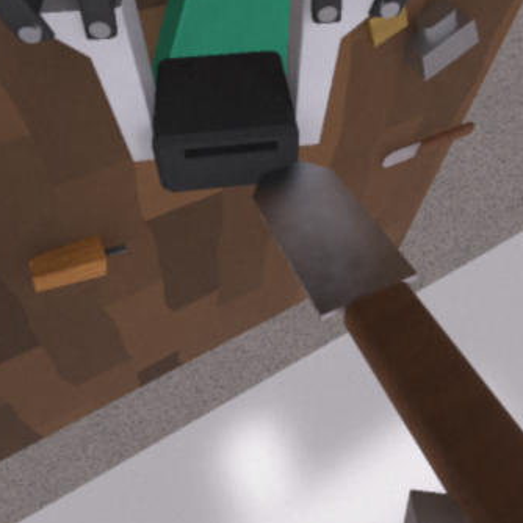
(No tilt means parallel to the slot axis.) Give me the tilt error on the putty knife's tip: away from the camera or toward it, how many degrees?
Away from the camera, 7°

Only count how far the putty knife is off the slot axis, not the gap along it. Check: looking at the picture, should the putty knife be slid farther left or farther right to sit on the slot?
Farther left

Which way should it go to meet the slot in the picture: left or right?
Left

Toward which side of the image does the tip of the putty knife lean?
Left

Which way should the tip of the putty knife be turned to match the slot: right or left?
Right

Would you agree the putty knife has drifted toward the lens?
No
